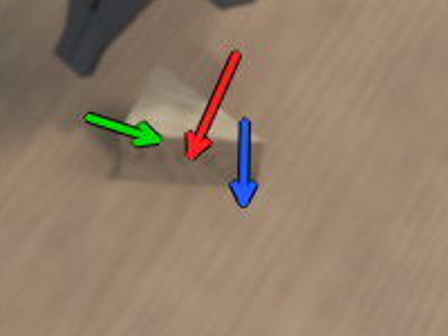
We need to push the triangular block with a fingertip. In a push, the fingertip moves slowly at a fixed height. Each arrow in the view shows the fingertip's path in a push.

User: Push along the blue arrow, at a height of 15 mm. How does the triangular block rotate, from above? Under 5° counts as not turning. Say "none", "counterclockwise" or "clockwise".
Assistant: clockwise
